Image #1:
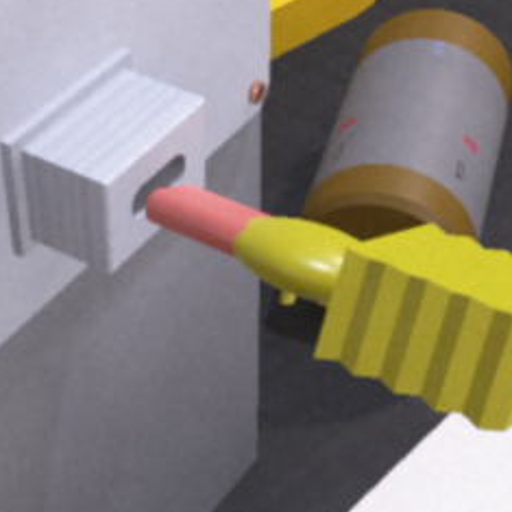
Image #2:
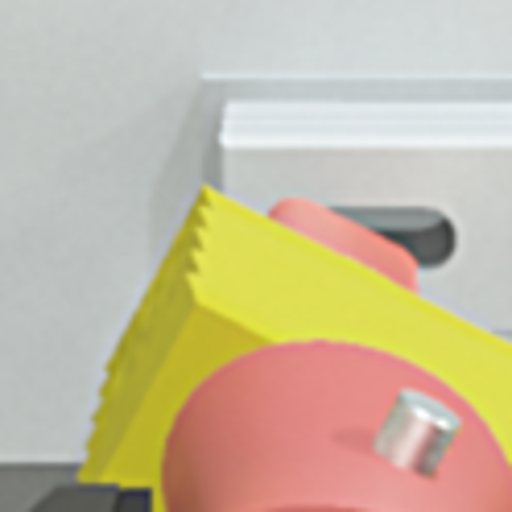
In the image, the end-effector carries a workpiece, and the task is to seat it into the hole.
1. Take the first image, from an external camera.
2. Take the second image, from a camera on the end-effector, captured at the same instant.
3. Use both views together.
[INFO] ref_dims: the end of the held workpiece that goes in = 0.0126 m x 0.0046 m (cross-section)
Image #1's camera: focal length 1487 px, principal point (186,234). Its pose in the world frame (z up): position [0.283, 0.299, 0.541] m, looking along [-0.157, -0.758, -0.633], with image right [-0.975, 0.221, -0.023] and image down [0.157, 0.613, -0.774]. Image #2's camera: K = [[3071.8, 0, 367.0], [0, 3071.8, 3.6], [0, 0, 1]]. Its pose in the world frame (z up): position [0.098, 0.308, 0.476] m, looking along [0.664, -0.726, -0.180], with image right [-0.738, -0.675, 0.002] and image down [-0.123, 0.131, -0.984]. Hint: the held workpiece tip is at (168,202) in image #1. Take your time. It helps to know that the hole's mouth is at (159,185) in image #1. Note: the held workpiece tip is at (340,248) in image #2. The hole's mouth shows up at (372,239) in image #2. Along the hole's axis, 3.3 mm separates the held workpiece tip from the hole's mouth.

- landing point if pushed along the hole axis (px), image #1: (148,194)
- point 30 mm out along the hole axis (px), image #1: (348,261)
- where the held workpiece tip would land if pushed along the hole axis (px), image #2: (340,237)
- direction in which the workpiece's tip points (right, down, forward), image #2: [-0.01, -0.18, 0.98]
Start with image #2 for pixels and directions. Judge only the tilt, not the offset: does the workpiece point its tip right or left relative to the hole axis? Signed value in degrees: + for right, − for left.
0
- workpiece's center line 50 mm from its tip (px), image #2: (340,461)
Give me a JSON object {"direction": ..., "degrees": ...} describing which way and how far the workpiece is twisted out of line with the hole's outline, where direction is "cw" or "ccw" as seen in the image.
{"direction": "cw", "degrees": 28}
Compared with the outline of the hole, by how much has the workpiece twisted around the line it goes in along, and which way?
Clockwise, 28°.
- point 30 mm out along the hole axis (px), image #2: (377,351)
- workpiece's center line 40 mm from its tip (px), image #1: (431,309)
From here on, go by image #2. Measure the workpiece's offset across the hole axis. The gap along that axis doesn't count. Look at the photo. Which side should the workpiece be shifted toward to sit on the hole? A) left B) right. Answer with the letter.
B
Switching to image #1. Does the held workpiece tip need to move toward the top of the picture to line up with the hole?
yes
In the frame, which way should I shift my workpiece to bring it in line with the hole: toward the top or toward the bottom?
top
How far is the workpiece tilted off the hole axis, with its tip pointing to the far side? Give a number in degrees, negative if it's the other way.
0
